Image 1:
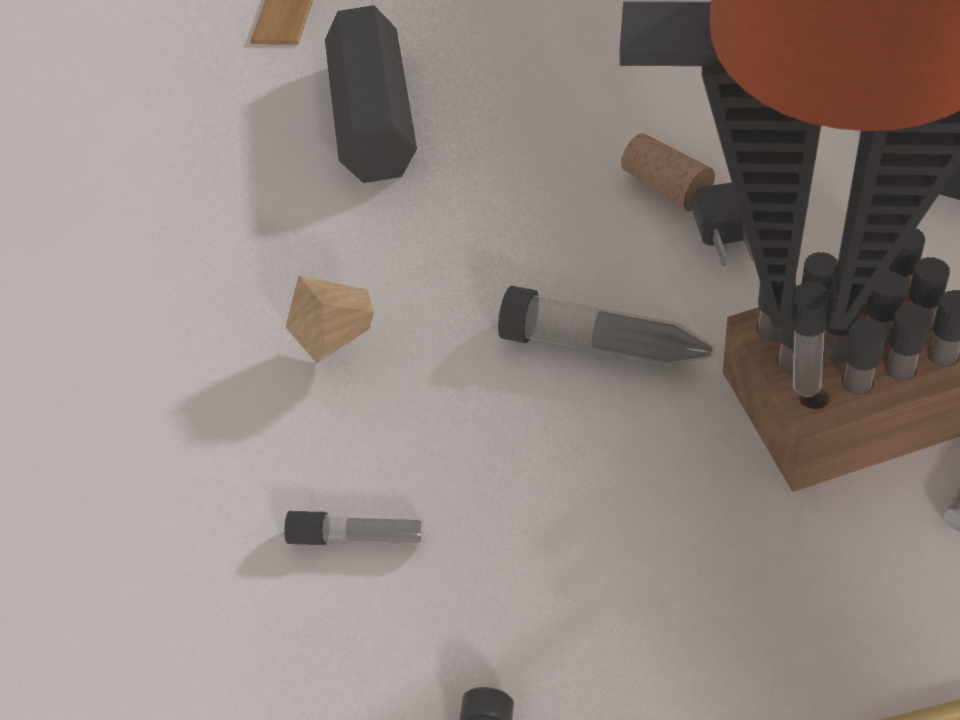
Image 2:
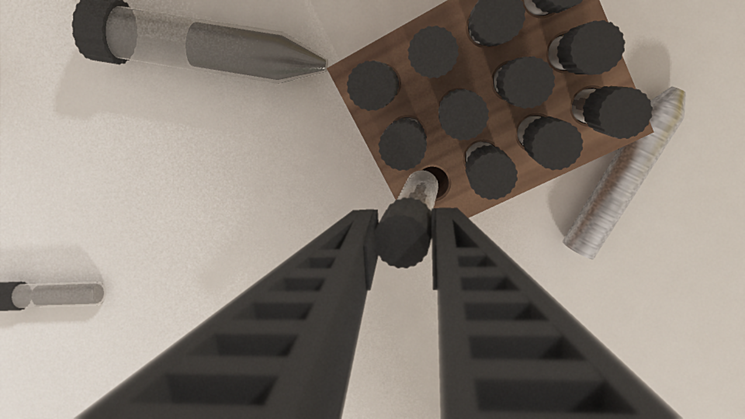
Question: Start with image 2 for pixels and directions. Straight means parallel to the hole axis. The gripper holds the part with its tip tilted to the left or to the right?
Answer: The tip is tilted to the right.
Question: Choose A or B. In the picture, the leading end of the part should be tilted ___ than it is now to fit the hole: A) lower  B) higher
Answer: A
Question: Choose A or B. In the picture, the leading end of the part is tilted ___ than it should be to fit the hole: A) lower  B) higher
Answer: B
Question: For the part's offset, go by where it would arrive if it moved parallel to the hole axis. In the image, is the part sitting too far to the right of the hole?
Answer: No
